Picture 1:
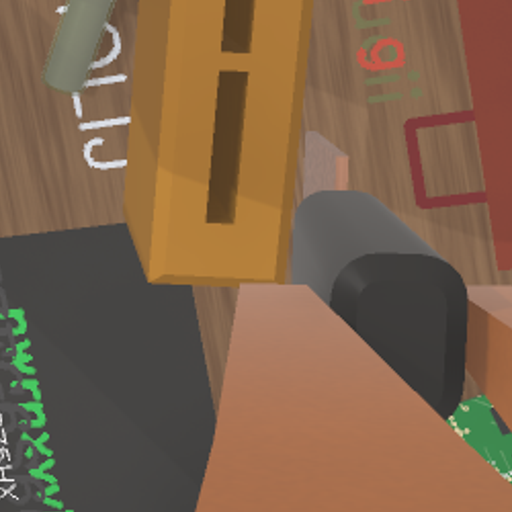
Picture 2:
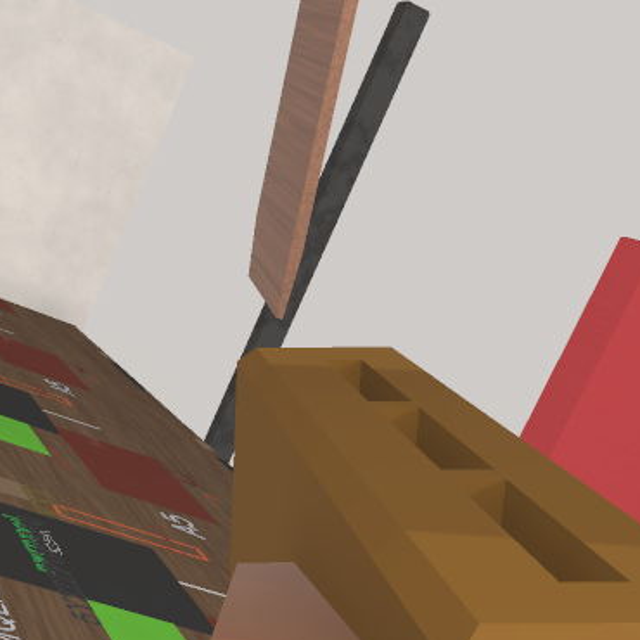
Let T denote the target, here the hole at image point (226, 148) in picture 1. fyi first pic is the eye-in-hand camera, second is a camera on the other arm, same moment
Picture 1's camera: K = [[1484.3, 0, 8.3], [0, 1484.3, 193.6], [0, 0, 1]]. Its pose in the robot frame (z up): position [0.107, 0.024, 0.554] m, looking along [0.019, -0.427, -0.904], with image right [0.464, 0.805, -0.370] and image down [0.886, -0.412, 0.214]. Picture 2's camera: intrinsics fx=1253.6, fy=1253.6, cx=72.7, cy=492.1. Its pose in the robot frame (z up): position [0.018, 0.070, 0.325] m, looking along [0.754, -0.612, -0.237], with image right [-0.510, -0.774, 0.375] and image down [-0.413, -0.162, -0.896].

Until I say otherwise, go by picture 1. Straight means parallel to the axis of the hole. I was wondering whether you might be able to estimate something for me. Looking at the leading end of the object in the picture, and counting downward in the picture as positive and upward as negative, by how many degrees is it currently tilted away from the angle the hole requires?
+7°
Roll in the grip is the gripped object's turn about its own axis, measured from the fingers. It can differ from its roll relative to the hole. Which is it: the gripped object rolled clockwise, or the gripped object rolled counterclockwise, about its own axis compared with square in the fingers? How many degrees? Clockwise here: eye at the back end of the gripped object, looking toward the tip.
1° clockwise
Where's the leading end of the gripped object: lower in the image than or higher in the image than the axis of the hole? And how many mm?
6 mm lower
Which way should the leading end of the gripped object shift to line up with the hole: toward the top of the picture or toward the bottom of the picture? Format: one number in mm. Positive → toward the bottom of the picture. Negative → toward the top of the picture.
-6
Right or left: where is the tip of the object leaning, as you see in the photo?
right
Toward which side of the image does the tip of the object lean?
Right
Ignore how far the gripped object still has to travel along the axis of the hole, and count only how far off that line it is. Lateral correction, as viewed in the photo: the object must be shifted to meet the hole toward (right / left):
Left
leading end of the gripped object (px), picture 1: (305, 197)
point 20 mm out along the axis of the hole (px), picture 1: (246, 173)
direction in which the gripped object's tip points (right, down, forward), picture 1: [0.13, -0.10, 0.99]
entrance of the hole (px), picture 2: (364, 378)
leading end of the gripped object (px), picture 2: (264, 296)
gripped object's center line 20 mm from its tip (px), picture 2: (299, 133)
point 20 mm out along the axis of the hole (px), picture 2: (375, 212)
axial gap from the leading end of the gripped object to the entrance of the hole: 9 mm
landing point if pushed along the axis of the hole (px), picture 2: (261, 370)
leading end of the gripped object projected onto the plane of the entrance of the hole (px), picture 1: (293, 185)
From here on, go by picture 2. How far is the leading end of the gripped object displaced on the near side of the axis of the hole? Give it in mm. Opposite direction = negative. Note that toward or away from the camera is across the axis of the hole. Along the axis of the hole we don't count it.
-3
